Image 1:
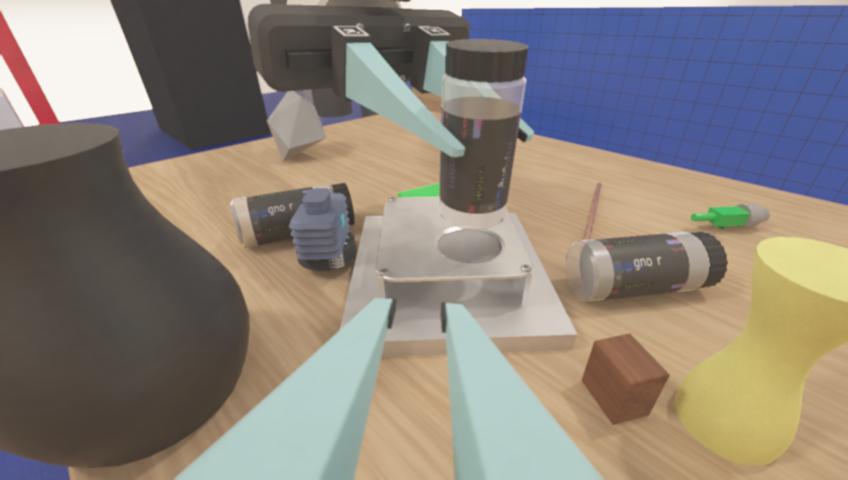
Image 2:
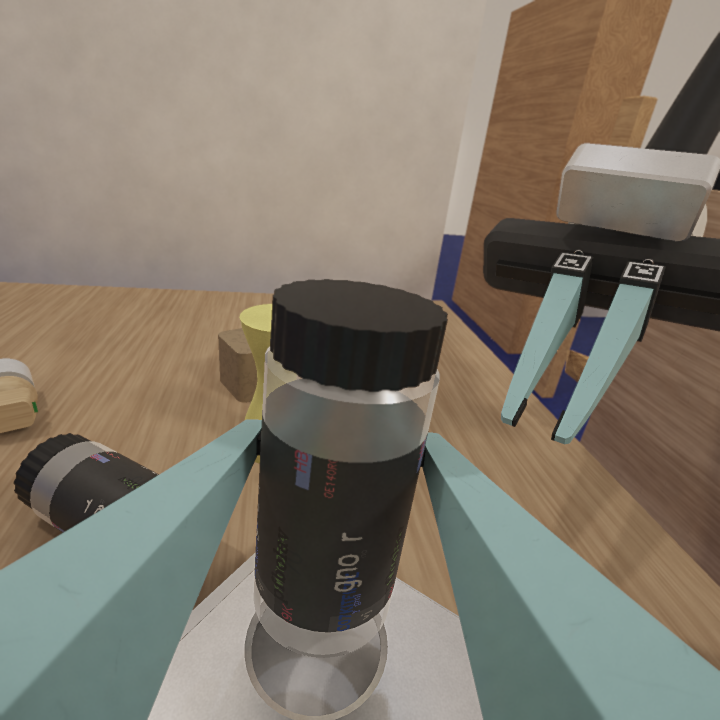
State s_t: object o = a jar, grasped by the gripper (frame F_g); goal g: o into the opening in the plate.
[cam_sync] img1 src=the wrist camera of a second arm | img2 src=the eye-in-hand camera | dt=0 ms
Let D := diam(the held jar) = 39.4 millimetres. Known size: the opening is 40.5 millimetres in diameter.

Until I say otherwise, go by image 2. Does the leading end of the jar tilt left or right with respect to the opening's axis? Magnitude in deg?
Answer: left, 1 degree
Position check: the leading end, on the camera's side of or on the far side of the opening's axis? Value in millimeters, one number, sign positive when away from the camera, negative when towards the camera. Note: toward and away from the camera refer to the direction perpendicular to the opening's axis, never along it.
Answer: 0.3
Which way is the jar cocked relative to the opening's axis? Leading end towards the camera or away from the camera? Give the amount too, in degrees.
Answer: towards, 4 degrees
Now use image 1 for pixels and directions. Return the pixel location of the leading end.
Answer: x=471, y=213
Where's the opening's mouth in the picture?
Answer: x=469, y=243
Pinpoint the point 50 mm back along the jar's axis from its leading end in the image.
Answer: x=479, y=129
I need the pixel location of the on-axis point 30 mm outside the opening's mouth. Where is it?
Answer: x=472, y=199
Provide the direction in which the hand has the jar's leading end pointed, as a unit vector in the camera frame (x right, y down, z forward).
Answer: [-0.02, 0.81, 0.59]
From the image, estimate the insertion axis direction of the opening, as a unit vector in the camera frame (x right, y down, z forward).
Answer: [0.00, 0.84, 0.54]
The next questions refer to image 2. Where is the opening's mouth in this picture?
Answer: x=317, y=638
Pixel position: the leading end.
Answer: x=322, y=593
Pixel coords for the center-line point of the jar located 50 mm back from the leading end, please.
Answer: x=341, y=452
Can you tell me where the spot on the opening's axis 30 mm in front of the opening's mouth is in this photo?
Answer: x=323, y=574
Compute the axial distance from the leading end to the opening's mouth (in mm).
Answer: 21.3 mm
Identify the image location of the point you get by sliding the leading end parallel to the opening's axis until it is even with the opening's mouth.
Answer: x=317, y=637
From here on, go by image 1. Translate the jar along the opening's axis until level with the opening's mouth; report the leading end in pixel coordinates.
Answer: x=469, y=243
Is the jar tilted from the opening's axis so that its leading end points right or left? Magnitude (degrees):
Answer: left, 1 degree
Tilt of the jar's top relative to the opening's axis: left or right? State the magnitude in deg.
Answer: right, 1 degree
